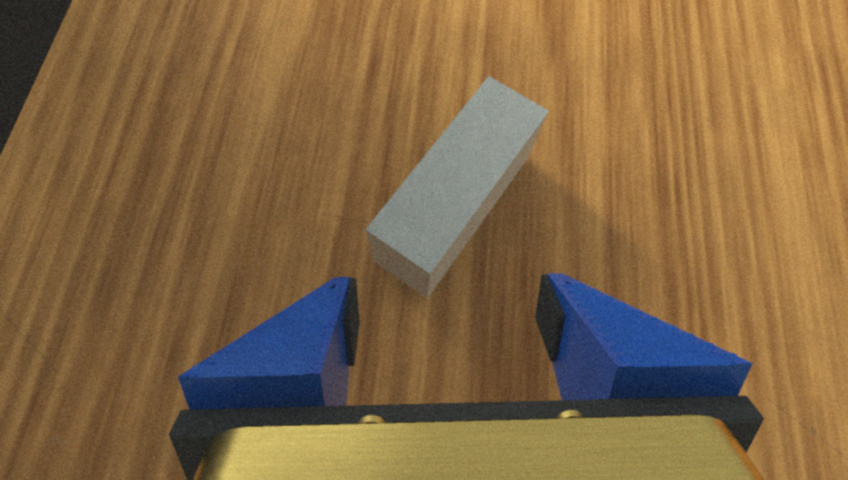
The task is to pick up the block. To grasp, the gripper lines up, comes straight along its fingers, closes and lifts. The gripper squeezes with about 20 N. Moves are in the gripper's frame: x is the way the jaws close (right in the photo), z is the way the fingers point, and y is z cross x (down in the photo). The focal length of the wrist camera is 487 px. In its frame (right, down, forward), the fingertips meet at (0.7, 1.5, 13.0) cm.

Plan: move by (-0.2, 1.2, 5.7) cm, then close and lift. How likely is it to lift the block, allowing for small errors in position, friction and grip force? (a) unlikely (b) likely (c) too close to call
c

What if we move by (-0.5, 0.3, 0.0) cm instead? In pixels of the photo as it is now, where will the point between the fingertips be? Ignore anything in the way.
(430, 306)

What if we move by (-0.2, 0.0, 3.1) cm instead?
(434, 239)

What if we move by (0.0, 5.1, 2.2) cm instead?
(440, 374)

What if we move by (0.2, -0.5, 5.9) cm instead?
(441, 188)

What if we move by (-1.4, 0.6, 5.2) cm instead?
(399, 224)

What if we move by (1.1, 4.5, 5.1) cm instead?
(463, 310)

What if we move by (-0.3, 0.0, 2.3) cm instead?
(432, 251)

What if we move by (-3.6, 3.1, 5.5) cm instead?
(344, 277)
